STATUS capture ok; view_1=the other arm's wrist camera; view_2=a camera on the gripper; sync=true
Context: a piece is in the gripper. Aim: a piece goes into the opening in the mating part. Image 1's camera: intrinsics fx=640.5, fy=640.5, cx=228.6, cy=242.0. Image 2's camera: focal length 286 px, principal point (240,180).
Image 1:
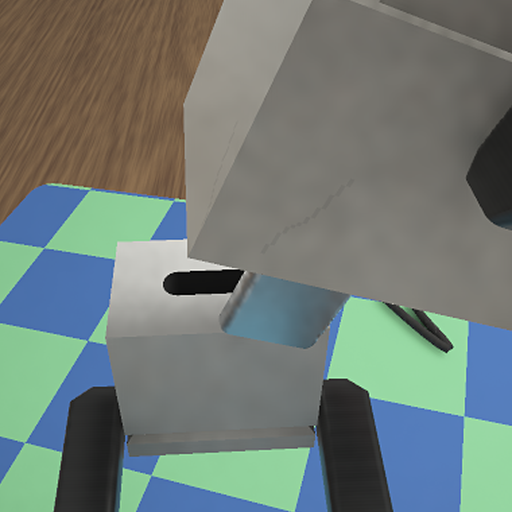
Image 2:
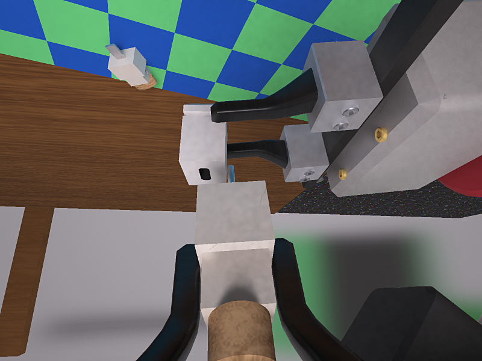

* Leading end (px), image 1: (265,332)
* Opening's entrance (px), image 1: (215,281)
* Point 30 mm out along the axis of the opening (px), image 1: (206,12)
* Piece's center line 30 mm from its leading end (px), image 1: (442,70)
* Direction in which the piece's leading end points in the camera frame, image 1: [-0.37, 0.69, 0.63]
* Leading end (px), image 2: (231,174)
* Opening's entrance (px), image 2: (205,174)
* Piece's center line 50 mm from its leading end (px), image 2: (240,330)
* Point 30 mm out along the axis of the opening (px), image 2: (200,258)
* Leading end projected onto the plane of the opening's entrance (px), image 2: (231,169)
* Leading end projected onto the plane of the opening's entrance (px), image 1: (265,345)

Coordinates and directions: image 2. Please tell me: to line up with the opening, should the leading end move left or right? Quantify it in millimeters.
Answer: Left, 9 mm

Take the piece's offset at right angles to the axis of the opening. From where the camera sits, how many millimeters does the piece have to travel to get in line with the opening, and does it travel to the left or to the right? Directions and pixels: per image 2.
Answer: 9 mm, to the left

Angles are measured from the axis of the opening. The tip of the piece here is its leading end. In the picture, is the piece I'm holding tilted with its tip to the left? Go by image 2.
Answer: Yes

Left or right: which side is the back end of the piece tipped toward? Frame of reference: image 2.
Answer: Right

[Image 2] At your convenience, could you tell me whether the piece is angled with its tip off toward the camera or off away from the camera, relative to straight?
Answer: Away

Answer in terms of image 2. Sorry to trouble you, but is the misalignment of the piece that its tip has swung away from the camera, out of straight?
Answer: Yes

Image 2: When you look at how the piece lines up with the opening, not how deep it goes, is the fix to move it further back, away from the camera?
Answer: Yes

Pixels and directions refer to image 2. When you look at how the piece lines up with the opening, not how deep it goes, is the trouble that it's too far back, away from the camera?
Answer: No

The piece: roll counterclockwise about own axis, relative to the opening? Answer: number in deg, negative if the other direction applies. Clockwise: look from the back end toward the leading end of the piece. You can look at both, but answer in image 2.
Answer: 2

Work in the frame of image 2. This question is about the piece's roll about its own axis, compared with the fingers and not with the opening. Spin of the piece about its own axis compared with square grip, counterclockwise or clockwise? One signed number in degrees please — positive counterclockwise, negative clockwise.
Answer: 0

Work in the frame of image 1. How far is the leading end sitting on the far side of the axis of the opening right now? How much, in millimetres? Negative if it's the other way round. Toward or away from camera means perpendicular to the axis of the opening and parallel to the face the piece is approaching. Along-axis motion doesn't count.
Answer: -9

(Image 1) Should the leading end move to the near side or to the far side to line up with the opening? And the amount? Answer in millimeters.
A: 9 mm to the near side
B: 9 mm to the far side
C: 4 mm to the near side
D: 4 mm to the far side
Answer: B
